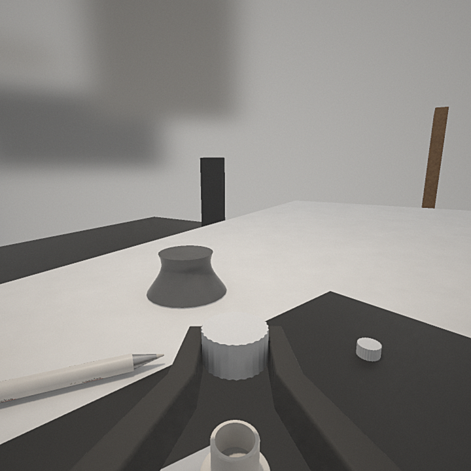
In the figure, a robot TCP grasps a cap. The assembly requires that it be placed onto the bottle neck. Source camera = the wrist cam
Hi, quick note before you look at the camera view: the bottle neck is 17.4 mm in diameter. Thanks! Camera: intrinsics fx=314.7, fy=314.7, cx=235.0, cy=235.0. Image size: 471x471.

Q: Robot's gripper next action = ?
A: It's lined up and straight, so guide it straight on.
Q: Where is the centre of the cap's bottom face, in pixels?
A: (235, 358)
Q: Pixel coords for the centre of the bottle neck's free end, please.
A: (235, 438)
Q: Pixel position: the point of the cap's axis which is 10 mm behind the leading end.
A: (234, 330)
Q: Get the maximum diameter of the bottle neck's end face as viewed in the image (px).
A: 50 px
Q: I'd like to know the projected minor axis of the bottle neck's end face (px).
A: 42 px
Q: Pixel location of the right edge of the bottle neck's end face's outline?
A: (259, 438)
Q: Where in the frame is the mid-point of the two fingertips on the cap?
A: (235, 341)
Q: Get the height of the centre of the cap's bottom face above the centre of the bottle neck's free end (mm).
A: 31.6 mm
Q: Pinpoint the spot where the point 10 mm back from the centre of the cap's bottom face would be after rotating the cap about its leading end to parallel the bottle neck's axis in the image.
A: (235, 330)
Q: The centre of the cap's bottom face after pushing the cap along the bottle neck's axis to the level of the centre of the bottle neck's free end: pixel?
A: (235, 438)
